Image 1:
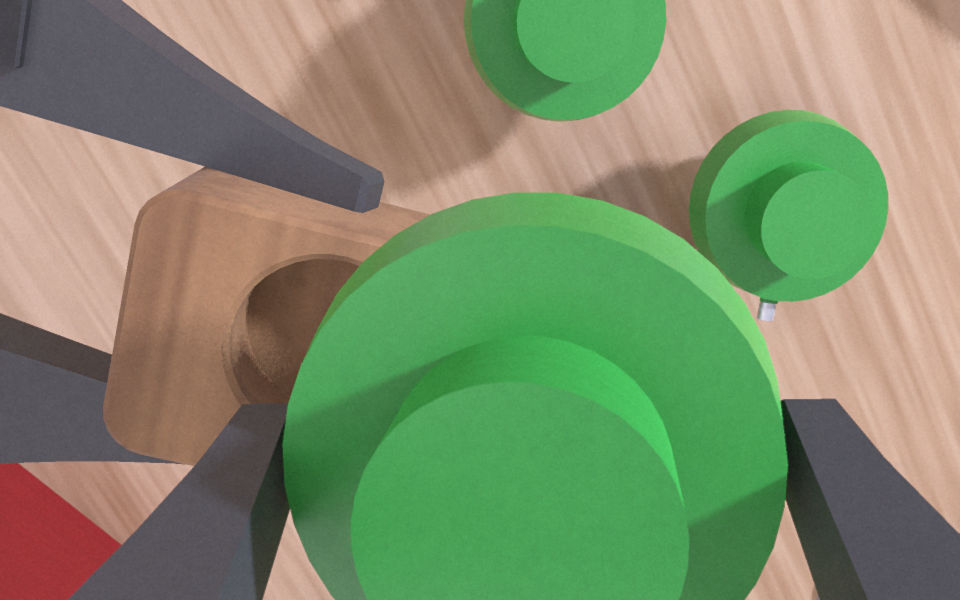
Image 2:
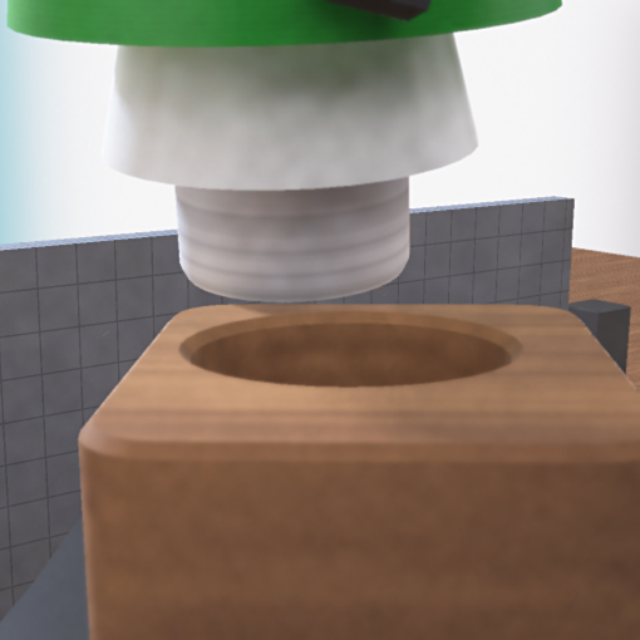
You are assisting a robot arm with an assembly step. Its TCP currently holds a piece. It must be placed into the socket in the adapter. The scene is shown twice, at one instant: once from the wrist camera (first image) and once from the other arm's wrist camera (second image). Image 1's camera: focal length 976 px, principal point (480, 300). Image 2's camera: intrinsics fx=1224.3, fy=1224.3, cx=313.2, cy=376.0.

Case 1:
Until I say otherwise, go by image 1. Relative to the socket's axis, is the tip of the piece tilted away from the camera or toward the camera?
Away
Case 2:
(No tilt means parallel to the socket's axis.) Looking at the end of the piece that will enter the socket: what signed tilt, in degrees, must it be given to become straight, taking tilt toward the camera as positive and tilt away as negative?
2.8°
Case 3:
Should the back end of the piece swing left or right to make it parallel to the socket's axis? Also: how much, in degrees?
Right, 8.4°
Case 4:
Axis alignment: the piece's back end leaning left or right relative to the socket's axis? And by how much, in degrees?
Left, 8.4°
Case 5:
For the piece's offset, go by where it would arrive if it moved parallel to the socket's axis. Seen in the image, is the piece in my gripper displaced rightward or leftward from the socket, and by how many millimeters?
Rightward, 32.9 mm
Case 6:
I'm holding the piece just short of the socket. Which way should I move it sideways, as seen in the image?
Left.
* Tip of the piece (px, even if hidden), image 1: (545, 365)
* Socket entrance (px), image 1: (325, 354)
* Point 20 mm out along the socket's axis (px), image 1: (306, 404)
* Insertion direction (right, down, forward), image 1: [-0.03, -0.27, 0.96]
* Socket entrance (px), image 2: (350, 344)
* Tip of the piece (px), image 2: (295, 266)
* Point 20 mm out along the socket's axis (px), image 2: (350, 117)
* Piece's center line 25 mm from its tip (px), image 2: (286, 43)
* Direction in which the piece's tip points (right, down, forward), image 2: [0.03, 0.92, 0.39]
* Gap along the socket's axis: 0.20 cm
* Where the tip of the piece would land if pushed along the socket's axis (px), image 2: (295, 283)
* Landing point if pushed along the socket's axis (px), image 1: (544, 360)
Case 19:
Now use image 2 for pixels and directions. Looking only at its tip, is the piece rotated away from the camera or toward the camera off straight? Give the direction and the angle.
Away from the camera, 8.7°
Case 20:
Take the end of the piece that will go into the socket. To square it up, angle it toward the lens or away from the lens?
Toward the lens
